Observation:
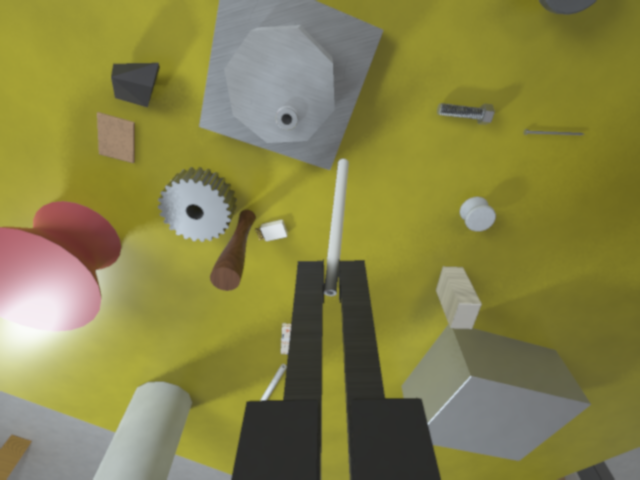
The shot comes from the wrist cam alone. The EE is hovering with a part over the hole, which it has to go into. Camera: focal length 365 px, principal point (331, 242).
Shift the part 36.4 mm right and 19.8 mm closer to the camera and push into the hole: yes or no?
No. That move goes the wrong way. Tilt the part's tail end 4 deg right and 21 deg closer to the camera, pivoting on its tip. Shift the part 36.4 mm left and 19.8 mm closer to the camera. Then guide it straight in.
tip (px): (343, 163)
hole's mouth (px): (286, 119)
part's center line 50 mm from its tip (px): (337, 226)
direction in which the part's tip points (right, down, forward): [0.09, -0.81, 0.58]
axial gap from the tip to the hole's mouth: 12.2 mm
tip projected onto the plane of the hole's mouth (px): (342, 155)
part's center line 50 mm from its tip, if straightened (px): (347, 200)
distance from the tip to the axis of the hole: 41.4 mm
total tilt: 21 deg
